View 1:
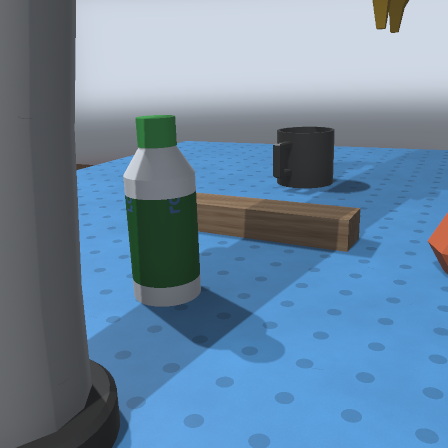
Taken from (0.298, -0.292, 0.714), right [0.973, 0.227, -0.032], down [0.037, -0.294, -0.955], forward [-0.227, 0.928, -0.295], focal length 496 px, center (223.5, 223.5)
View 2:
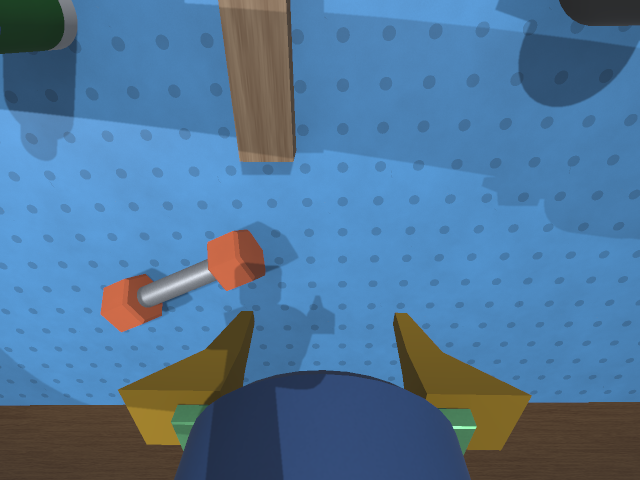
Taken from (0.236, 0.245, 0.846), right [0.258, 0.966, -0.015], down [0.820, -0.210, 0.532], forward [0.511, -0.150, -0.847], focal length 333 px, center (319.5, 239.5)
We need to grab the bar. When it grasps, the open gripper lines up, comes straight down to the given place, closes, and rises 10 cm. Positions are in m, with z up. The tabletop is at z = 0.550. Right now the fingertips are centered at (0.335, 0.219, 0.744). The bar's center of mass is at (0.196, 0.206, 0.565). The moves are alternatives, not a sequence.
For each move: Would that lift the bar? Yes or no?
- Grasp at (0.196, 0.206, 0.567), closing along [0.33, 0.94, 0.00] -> Yes
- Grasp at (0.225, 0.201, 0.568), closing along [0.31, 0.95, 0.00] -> Yes
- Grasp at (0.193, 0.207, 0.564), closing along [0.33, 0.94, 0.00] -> Yes
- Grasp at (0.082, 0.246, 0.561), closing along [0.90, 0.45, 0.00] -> No
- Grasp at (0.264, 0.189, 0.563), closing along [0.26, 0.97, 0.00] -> Yes
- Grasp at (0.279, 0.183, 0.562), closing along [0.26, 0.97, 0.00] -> Yes
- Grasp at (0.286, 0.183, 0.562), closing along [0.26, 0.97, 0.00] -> Yes
